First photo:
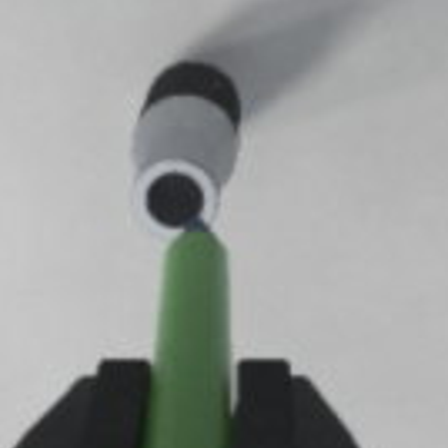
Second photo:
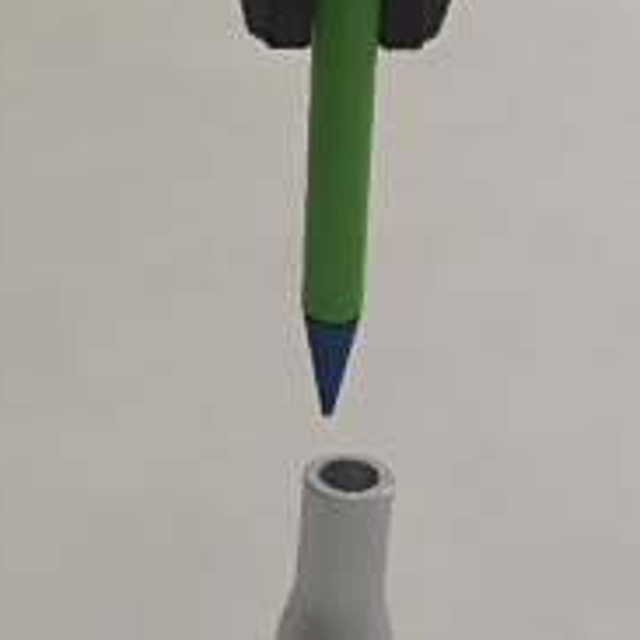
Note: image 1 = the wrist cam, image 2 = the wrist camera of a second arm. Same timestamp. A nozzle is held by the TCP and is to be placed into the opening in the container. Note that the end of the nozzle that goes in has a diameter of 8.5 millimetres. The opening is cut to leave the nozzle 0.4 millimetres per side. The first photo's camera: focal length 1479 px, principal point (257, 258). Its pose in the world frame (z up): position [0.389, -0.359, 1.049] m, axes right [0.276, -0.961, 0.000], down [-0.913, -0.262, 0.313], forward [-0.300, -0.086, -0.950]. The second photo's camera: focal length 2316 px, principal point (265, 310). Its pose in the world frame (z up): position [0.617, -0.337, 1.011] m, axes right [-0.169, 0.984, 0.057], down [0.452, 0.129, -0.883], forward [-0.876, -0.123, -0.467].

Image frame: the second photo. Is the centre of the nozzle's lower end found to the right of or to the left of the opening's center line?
left

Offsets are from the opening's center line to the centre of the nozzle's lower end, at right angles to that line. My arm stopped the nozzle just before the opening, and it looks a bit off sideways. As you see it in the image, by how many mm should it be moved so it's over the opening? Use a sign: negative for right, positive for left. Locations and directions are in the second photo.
-3.9 mm

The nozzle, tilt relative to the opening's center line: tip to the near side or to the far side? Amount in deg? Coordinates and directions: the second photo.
1 degree to the near side

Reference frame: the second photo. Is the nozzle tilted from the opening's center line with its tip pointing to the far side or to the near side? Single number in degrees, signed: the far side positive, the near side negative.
-1

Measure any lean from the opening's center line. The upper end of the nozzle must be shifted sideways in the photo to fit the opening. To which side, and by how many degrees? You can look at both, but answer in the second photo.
Right, 2°

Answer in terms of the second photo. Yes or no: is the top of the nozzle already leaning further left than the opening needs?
yes

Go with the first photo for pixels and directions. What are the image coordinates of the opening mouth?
(174, 200)

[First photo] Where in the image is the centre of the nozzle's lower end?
(197, 222)

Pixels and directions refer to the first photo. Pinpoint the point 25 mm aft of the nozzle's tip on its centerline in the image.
(195, 281)

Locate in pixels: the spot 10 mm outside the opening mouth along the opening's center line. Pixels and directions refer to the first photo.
(171, 218)

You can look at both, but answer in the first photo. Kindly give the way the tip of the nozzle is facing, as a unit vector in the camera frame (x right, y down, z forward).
[-0.03, -0.34, 0.94]

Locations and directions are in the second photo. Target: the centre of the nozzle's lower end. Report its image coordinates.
(327, 414)

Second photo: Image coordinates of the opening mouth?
(349, 475)

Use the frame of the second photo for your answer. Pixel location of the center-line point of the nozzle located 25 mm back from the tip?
(334, 258)

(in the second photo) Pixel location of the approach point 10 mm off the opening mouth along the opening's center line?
(354, 417)

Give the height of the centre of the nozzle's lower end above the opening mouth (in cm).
1.02

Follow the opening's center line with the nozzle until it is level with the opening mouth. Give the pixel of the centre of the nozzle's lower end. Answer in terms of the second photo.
(322, 474)

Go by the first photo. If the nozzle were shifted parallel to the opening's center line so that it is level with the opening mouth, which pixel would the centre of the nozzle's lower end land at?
(200, 203)

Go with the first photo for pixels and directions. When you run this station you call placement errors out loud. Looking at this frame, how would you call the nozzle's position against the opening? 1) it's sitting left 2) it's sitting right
2

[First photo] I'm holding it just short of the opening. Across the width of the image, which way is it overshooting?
To the right.

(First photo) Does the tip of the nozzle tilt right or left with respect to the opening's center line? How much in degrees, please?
2 degrees left

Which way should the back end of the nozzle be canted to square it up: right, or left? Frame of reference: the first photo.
It should be canted left.
